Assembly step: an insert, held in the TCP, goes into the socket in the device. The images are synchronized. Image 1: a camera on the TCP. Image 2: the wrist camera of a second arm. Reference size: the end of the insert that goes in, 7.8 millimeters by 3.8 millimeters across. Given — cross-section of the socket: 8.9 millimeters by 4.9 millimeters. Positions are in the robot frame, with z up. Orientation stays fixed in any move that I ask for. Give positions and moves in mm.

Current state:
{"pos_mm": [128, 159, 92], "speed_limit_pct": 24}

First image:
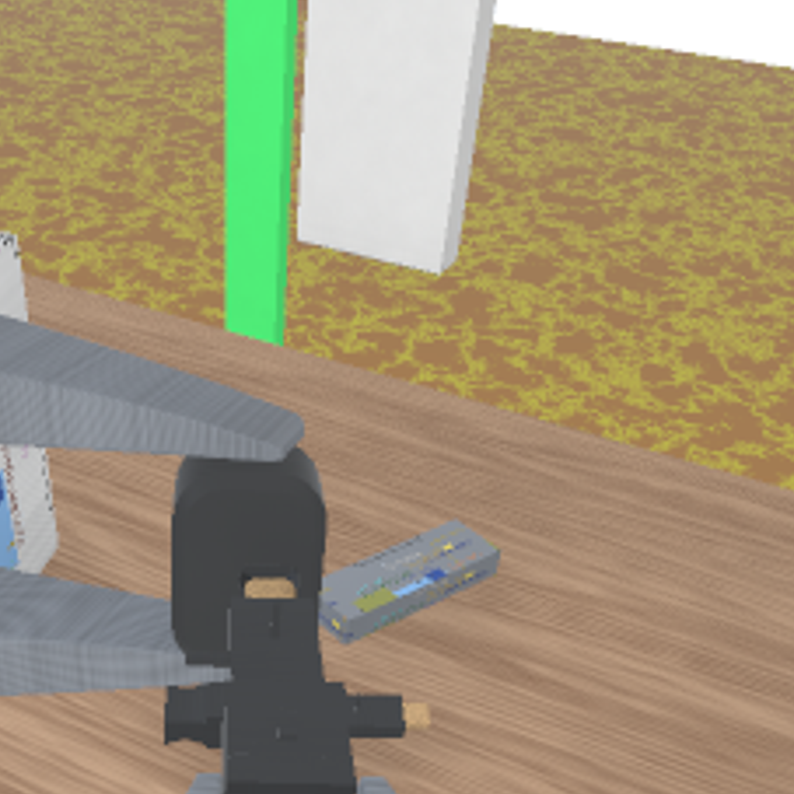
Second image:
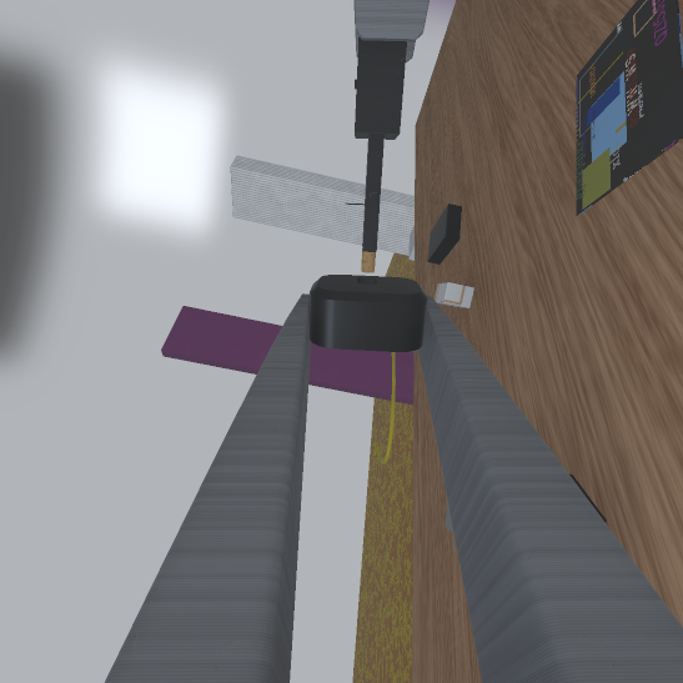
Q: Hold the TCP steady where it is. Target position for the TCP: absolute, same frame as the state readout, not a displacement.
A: [128, 159, 92]
